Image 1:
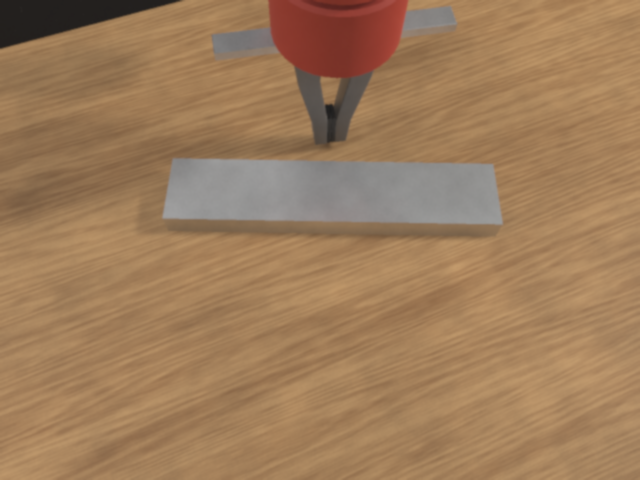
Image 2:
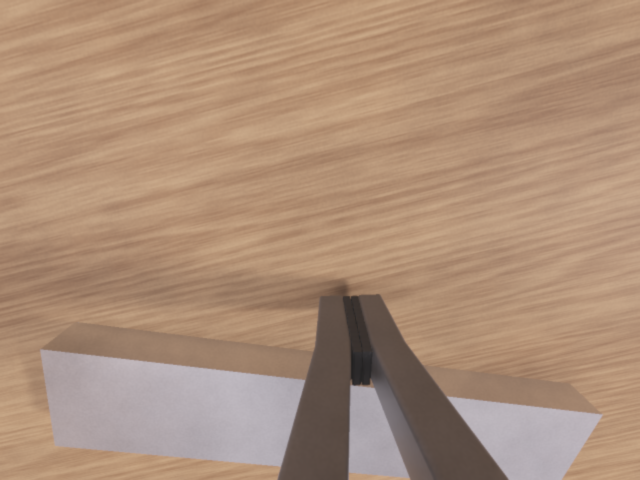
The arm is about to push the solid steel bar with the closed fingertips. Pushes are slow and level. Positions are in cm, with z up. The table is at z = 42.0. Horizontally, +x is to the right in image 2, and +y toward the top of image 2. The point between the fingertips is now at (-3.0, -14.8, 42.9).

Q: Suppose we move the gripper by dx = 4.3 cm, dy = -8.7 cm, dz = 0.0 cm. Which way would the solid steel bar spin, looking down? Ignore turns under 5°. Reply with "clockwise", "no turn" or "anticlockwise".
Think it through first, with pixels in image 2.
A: The push goes from (350, 309) to (438, 474).
In image 2, it goes mostly down.
The center of mass is at (331, 412).
The push's line passes right of the center of mass.
Pushing down, right of the center of mass, turns it clockwise.
Answer: clockwise

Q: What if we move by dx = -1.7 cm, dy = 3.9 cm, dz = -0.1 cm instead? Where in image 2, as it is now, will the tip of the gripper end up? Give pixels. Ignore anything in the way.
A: (299, 200)

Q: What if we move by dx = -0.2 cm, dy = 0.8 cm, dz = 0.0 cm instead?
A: (346, 289)

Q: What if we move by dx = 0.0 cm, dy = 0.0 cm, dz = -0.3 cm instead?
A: (349, 305)

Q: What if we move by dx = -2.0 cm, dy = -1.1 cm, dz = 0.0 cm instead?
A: (294, 336)

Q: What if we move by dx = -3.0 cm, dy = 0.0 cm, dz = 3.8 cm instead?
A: (238, 402)
